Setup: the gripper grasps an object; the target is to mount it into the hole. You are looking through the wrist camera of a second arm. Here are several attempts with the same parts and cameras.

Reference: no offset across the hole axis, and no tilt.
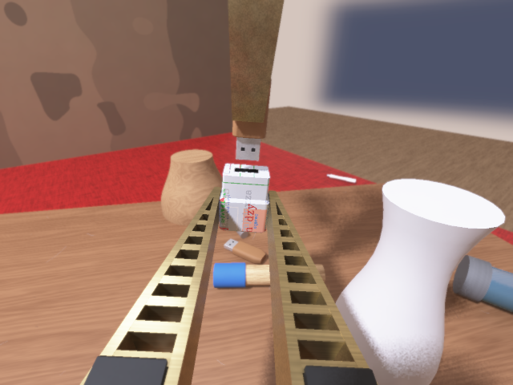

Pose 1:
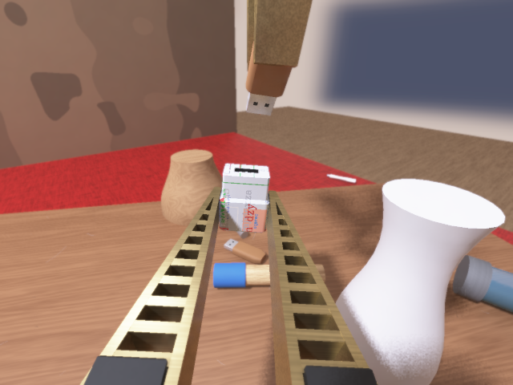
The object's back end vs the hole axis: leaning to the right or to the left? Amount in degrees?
7.7 degrees right
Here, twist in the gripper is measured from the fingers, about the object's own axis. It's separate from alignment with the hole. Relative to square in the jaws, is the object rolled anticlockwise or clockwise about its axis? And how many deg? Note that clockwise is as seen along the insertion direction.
2.0 degrees anticlockwise
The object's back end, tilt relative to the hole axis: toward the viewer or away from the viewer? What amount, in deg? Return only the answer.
31.7 degrees toward
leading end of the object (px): (258, 111)
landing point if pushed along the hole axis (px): (253, 170)
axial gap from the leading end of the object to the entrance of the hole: 31 mm

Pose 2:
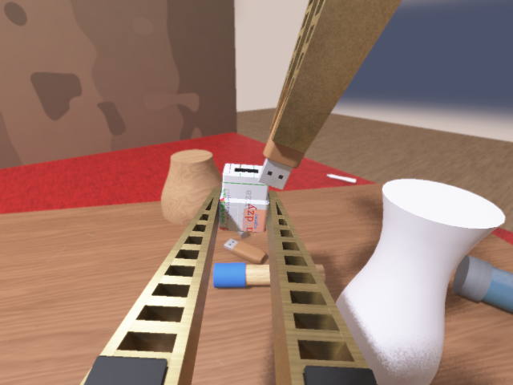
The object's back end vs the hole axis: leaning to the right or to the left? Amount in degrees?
15.7 degrees right
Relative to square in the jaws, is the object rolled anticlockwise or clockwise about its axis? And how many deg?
0.0 degrees
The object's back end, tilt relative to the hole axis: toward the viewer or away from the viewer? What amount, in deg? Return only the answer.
2.8 degrees away
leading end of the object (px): (270, 184)
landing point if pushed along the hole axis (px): (269, 187)
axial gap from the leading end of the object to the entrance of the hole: 2 mm
